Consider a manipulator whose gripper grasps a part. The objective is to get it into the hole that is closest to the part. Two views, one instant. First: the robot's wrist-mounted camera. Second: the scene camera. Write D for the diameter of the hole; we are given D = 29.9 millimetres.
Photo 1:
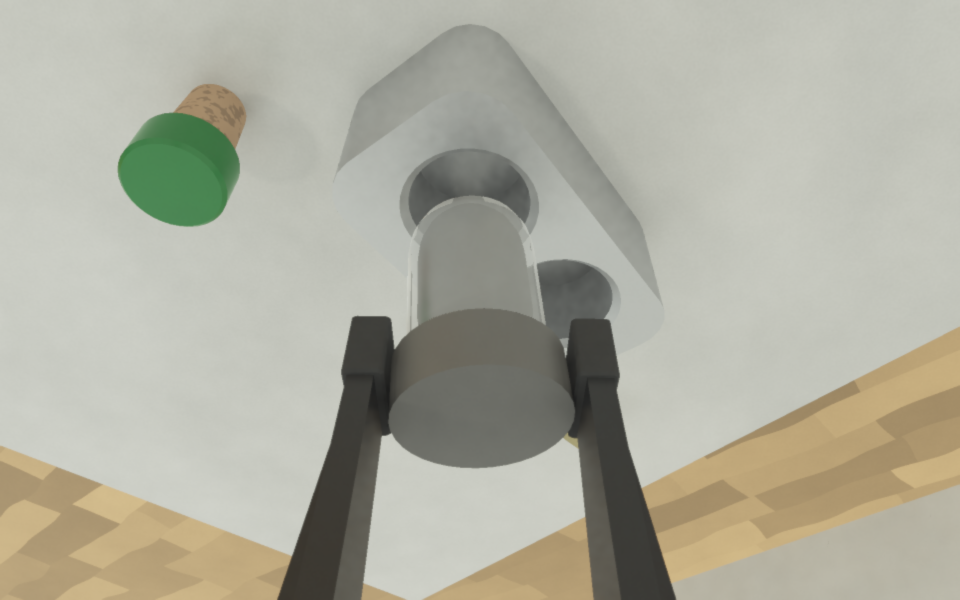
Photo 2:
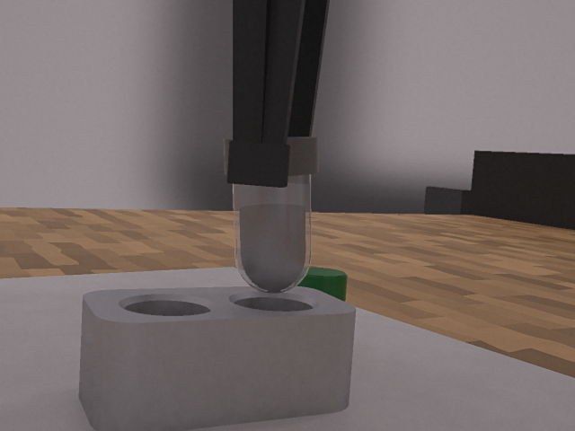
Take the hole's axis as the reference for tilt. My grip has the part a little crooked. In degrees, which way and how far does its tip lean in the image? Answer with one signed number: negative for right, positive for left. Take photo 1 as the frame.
4°

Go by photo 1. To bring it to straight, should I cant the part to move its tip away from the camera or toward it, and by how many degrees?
Tip away from the camera, 4°

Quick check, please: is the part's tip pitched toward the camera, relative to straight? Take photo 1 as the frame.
Yes
